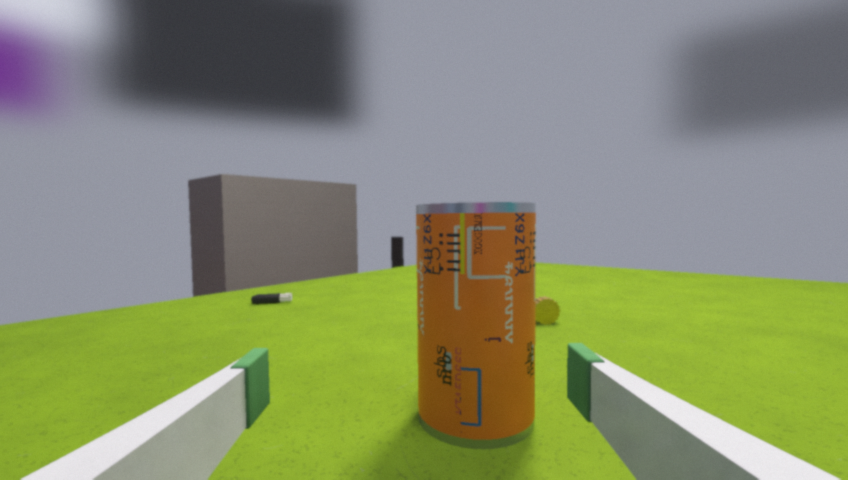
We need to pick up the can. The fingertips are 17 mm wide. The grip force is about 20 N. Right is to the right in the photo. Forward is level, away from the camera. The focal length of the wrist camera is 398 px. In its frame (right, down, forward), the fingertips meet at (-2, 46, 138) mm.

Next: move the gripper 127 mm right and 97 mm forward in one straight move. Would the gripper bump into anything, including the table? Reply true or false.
true
